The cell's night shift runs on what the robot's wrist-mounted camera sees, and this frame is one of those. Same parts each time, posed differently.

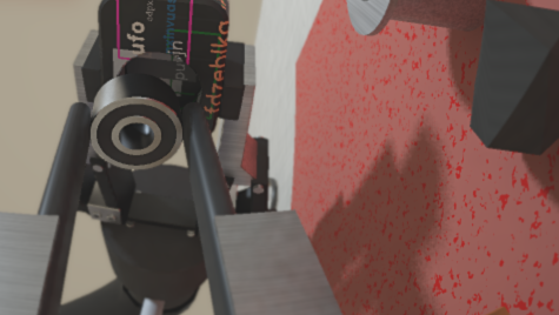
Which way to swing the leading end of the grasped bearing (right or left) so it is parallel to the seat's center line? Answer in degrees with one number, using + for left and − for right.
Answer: -12.1

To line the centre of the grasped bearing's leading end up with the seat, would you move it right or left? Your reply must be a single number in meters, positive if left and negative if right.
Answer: -0.0047

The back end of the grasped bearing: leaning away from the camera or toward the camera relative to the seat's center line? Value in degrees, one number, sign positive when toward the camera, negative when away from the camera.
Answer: 4.2

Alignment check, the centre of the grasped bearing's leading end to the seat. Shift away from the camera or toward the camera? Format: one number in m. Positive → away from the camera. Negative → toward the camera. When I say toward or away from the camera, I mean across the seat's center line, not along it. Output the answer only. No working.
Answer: -0.0042

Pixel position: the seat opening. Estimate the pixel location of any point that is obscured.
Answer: [158, 91]

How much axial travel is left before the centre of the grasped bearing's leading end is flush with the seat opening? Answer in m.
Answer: 0.0082 m

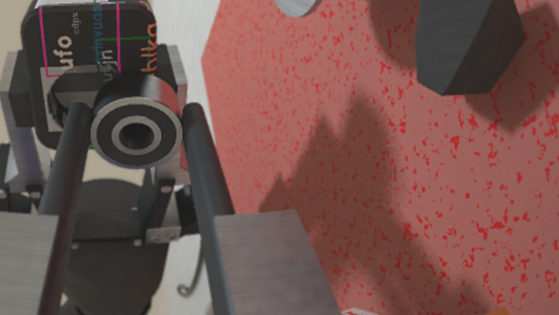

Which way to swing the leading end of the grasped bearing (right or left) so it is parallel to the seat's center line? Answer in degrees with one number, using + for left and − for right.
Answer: 5.3

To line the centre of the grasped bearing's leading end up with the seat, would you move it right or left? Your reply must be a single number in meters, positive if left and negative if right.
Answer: 0.0138

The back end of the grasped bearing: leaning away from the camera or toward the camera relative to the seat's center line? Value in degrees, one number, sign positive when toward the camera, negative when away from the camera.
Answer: -0.9

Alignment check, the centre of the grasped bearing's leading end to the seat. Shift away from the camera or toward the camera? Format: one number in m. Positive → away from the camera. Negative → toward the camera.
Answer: -0.0022

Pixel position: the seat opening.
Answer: [92, 104]

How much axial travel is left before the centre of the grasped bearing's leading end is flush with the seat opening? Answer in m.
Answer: 0.0021 m

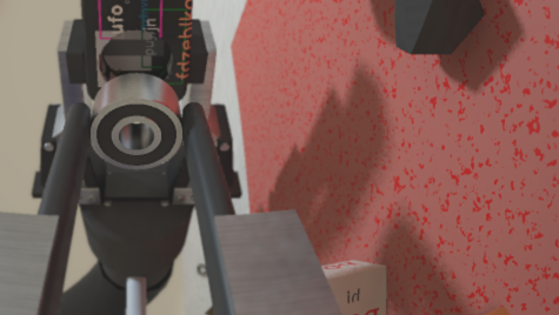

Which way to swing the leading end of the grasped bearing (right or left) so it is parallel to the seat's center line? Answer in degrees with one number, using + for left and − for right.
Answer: 0.1

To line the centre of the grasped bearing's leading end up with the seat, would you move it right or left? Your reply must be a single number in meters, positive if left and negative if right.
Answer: 0.0000

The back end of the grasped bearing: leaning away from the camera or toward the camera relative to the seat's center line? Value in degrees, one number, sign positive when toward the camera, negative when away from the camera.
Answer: 0.1

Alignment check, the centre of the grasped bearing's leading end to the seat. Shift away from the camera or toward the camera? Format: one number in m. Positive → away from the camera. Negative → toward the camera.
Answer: -0.0001

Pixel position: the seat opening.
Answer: [136, 64]

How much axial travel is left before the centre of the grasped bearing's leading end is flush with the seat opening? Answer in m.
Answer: 0.0300 m

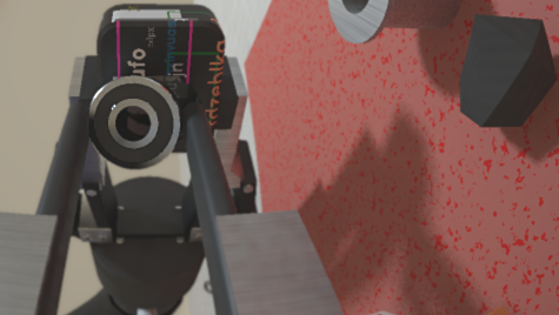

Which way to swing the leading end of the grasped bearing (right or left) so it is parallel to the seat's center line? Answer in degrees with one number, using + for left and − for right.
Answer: 7.9

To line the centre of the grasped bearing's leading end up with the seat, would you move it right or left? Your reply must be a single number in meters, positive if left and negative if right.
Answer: -0.0063

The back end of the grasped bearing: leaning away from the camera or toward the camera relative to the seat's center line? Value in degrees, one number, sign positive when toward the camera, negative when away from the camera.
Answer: 31.4

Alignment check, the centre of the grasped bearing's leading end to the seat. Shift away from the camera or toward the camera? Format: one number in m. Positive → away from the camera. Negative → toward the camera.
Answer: 0.0031

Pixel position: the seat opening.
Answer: [159, 112]

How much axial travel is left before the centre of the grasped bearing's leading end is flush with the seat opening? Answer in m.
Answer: 0.0075 m

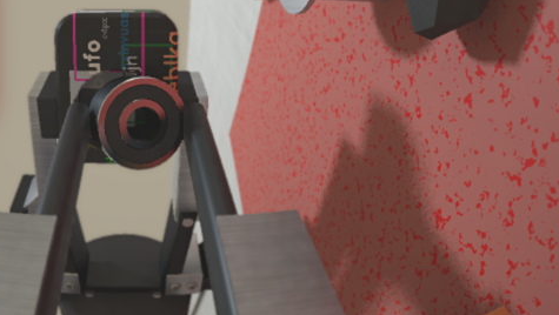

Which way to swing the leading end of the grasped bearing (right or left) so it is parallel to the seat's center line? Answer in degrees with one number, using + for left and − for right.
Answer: -17.2

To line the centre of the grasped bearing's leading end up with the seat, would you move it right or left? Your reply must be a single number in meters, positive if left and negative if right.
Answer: 0.0046

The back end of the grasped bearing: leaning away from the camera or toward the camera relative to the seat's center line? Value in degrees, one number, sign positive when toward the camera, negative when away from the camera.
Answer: 13.7

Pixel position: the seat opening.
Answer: [116, 111]

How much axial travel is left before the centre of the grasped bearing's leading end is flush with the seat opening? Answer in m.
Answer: 0.0060 m

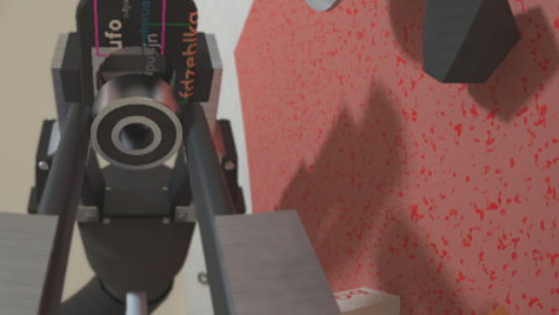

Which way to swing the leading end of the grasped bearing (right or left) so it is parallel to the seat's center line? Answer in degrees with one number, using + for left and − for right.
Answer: 0.0

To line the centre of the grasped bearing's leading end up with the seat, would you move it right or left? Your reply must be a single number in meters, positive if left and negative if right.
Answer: 0.0000

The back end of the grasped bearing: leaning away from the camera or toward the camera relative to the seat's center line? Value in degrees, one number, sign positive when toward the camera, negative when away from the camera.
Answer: 0.0

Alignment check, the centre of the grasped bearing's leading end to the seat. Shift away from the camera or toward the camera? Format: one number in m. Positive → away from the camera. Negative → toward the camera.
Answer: 0.0000

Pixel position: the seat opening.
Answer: [136, 82]

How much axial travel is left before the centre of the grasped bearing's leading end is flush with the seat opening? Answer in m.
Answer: 0.0167 m
